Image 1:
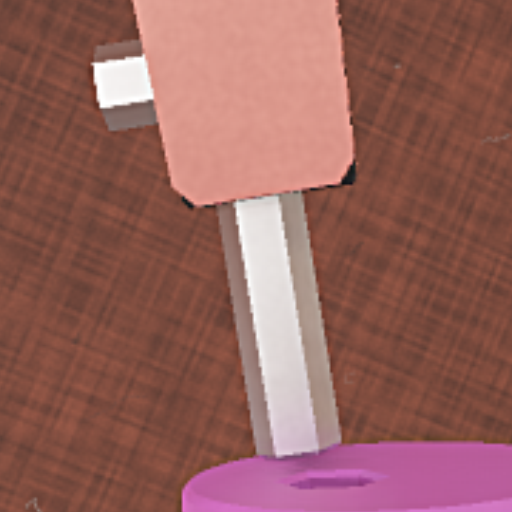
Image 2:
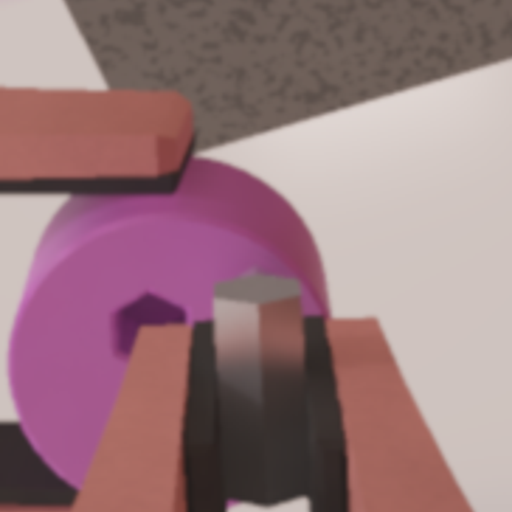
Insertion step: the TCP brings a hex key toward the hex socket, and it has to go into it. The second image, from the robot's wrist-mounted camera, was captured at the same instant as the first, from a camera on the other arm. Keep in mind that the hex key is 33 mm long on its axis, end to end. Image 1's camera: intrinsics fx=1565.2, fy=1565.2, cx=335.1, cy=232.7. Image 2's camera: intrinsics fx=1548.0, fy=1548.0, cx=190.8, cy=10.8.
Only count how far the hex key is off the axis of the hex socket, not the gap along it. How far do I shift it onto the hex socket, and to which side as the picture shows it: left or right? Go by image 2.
9 mm to the left
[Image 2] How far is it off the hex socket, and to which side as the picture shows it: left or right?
9 mm to the right
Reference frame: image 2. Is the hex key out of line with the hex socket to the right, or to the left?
right
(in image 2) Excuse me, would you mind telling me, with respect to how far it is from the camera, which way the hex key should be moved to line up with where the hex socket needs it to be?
Farther from the camera
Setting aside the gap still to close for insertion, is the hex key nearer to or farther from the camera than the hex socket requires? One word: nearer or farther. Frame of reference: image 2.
nearer
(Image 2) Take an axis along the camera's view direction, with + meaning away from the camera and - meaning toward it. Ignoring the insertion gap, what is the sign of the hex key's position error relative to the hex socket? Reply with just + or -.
-
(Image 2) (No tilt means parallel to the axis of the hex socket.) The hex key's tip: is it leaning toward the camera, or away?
away
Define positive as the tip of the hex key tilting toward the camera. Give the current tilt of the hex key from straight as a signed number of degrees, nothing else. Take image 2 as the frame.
-6
